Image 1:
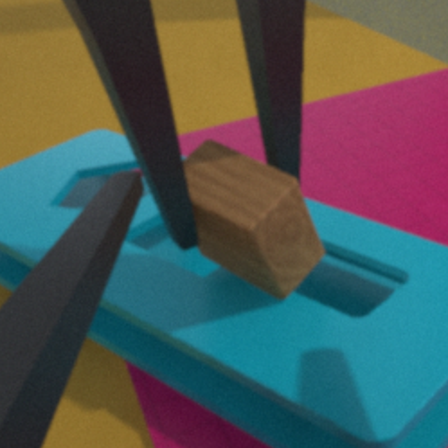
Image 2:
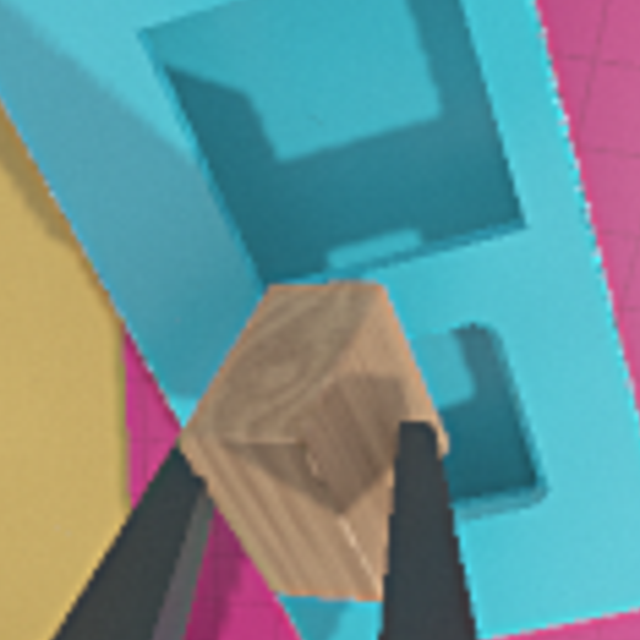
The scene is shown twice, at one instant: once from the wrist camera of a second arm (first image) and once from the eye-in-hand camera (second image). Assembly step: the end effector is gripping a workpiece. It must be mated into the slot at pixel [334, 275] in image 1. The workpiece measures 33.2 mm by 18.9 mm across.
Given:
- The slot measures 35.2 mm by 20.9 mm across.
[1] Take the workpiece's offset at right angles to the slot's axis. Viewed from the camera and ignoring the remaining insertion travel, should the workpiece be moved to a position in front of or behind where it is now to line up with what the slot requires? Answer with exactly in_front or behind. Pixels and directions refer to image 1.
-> in_front

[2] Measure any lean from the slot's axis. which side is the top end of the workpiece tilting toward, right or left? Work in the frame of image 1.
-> left

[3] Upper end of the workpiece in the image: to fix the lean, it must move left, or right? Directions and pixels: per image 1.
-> right

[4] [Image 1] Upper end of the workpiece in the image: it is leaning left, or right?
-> left

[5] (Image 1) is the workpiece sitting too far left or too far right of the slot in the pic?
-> too far left

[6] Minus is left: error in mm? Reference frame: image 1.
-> -18.9 mm

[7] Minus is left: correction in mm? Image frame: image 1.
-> 18.9 mm

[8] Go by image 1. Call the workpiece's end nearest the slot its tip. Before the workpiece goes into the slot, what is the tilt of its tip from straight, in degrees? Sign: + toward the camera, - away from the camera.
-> -17°

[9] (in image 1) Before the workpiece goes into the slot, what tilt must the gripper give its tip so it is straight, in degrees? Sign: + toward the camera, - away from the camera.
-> +17°

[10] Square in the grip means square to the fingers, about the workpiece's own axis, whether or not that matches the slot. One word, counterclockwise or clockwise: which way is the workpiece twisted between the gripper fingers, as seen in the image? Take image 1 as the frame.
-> counterclockwise

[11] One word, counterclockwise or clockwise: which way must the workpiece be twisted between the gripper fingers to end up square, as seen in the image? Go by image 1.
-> clockwise
